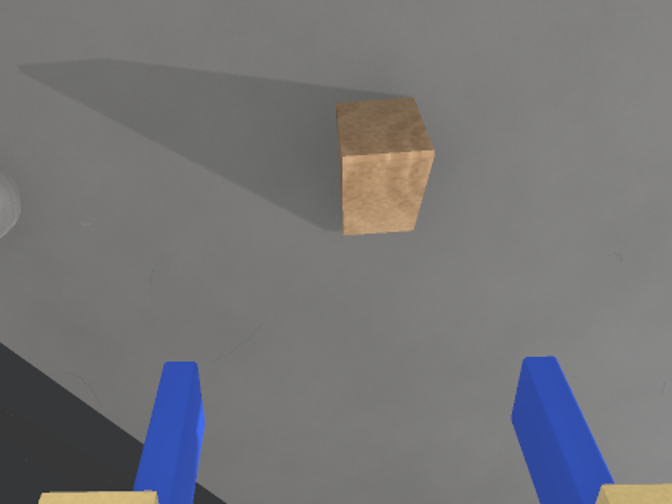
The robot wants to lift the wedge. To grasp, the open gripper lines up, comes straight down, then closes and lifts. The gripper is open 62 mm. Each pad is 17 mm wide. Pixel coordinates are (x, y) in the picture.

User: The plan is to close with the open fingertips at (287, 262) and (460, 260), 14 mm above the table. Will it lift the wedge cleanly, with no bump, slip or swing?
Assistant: No
